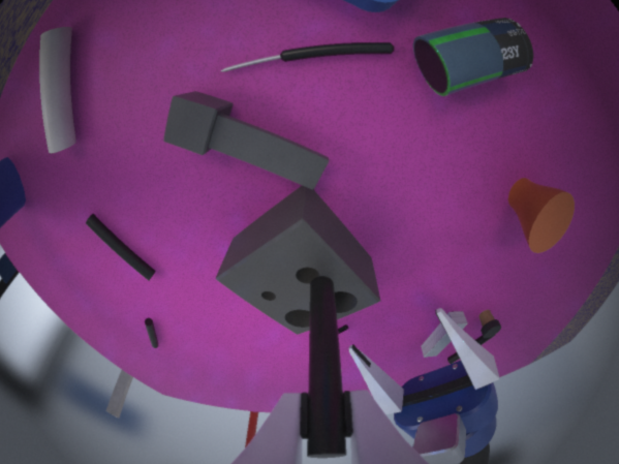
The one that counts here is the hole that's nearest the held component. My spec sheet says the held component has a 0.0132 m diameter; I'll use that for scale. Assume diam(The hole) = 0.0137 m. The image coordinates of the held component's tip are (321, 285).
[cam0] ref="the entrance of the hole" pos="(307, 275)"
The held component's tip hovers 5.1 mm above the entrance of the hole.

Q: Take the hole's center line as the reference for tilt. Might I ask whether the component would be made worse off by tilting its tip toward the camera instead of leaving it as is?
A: No
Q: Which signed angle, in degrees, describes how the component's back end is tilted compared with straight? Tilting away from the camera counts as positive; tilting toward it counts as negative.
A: -6°
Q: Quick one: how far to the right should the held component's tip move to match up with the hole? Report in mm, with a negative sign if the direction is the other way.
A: -8.1
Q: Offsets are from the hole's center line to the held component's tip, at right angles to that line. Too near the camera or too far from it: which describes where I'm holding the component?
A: Too far from it.
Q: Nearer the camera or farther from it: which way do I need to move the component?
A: Nearer the camera.
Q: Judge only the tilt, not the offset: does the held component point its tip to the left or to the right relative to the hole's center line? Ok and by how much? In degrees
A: 2 deg left
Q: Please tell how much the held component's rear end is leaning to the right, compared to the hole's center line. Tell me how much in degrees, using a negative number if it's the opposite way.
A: +2
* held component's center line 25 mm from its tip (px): (323, 320)
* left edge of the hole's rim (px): (295, 275)
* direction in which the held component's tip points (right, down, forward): [0.02, -0.52, 0.85]
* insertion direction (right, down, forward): [0.05, -0.61, 0.79]
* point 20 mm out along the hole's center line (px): (305, 304)
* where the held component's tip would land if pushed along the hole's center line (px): (321, 278)
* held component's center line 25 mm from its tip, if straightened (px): (321, 323)
